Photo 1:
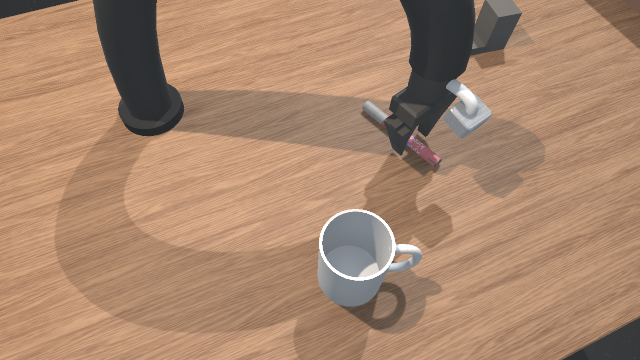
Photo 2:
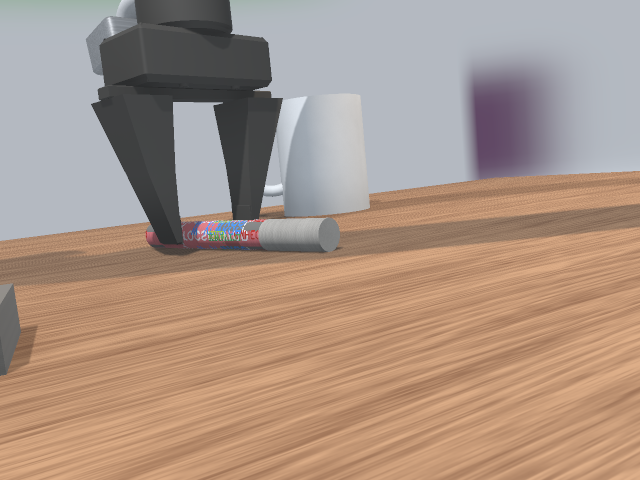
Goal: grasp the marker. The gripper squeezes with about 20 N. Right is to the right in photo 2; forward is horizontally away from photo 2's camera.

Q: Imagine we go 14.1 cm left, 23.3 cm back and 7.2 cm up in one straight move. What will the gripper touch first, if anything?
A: The marker
